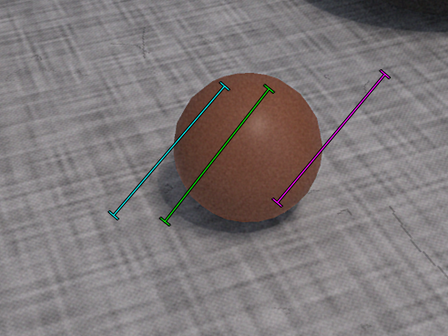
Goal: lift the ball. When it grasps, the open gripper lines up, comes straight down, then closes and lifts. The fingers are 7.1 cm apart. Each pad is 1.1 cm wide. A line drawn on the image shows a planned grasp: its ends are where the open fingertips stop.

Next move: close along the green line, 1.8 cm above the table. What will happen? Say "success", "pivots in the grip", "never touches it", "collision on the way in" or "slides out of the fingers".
success
